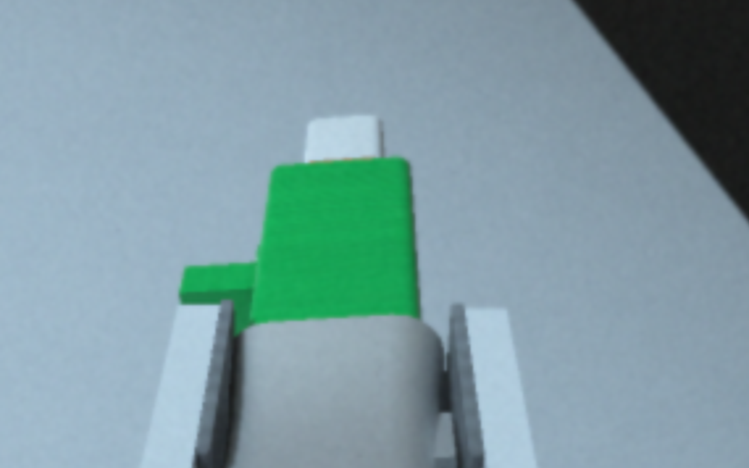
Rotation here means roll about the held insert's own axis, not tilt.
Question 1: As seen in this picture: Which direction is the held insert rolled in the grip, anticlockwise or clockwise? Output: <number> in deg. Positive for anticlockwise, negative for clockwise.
6
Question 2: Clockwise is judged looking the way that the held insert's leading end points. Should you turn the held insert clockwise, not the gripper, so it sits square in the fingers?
yes
